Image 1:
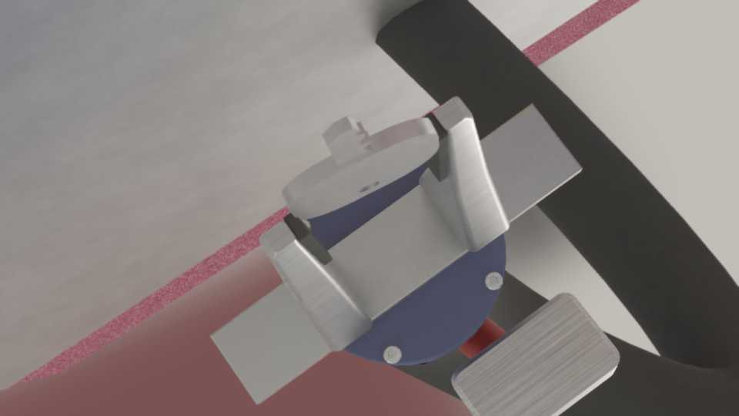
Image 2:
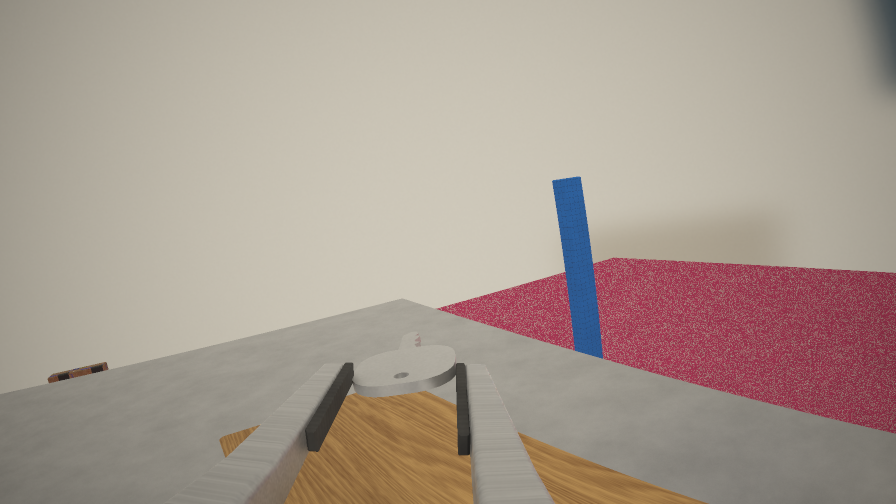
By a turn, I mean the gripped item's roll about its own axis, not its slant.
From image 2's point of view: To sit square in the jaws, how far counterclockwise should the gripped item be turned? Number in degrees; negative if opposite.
-9
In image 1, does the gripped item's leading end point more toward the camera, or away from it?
Toward
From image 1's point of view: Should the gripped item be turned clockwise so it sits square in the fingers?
No
